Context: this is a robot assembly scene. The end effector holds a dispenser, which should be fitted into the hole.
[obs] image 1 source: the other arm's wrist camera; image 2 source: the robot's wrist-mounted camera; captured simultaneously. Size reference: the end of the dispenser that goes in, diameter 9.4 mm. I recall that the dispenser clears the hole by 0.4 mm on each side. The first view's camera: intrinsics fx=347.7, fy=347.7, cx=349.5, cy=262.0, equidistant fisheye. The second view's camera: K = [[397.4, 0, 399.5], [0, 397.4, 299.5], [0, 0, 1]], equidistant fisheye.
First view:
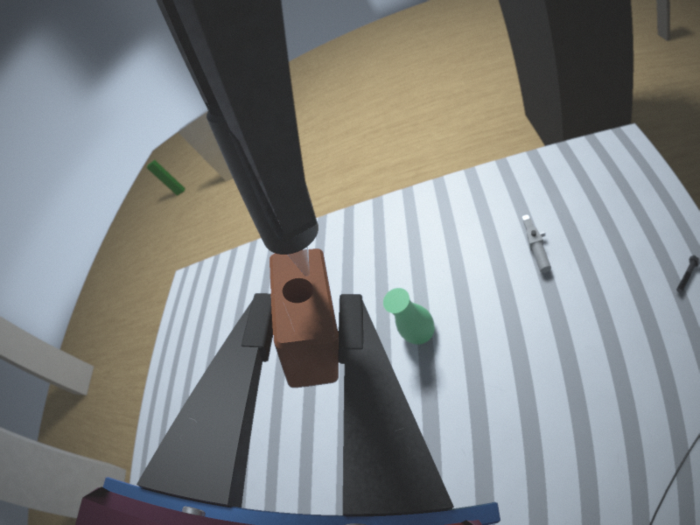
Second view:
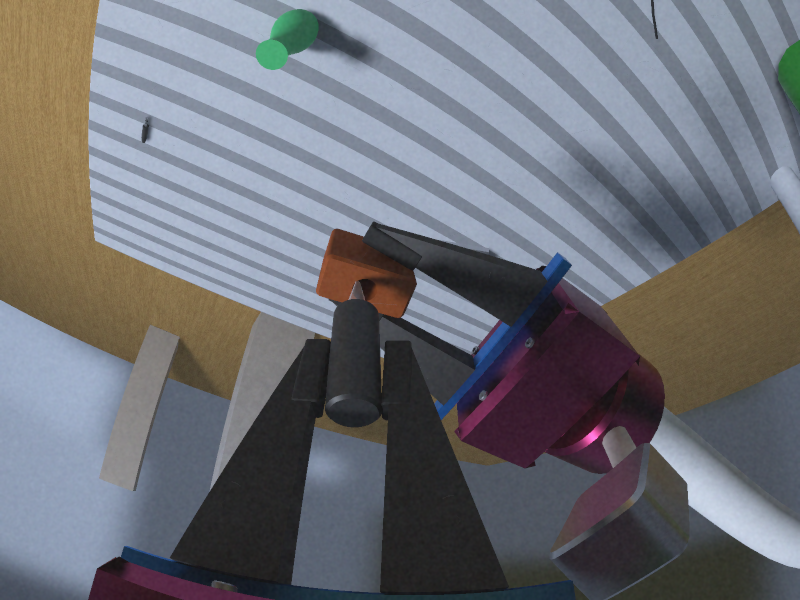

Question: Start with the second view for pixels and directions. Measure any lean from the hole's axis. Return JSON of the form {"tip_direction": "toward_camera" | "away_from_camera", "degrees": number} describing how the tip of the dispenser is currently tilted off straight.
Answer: {"tip_direction": "toward_camera", "degrees": 10}
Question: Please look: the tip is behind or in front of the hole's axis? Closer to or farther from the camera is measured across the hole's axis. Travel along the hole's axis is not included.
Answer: in front
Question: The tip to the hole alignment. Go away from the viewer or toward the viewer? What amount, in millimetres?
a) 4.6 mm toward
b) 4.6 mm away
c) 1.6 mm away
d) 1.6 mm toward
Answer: b
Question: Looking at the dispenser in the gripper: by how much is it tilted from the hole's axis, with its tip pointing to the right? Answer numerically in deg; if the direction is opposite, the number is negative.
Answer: 1
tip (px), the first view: [306, 273]
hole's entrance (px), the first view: [297, 290]
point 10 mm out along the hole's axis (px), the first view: [295, 270]
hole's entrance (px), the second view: [364, 290]
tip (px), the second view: [357, 282]
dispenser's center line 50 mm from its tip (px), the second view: [354, 380]
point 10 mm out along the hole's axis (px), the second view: [364, 301]
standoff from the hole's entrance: 2.8 mm
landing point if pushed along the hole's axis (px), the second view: [357, 279]
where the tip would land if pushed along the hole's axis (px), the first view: [307, 279]
